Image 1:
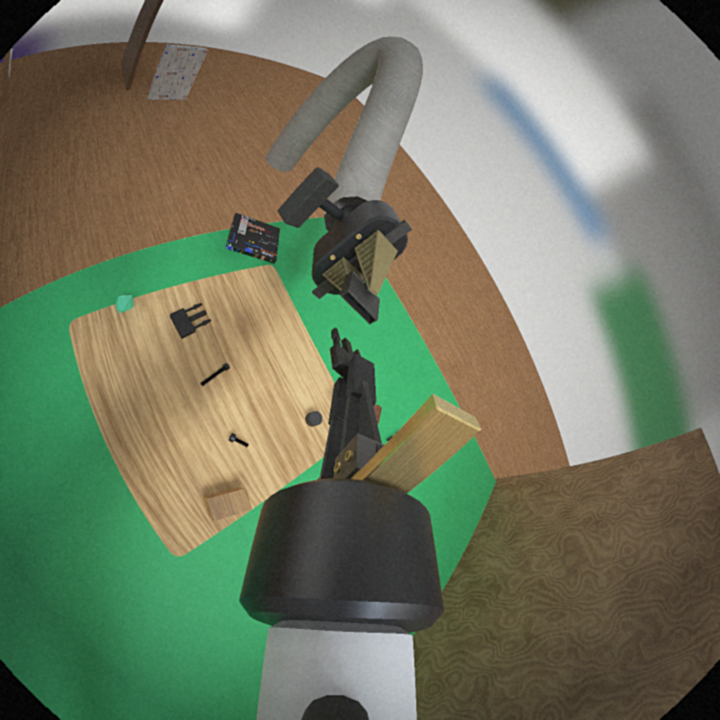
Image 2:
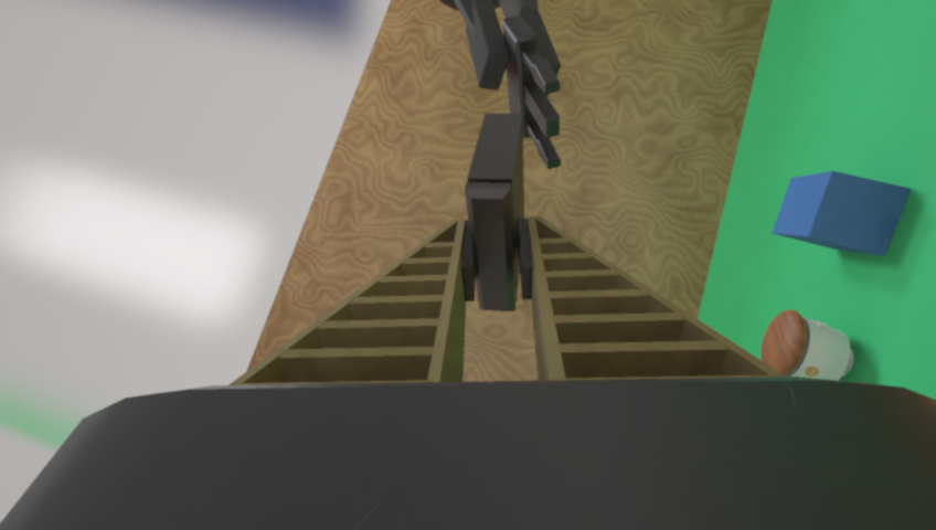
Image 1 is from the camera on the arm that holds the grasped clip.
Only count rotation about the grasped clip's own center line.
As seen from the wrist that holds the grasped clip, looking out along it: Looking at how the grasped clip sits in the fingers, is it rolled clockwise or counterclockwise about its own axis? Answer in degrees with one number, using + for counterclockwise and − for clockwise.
-21
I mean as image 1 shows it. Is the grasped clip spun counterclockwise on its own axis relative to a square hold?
no
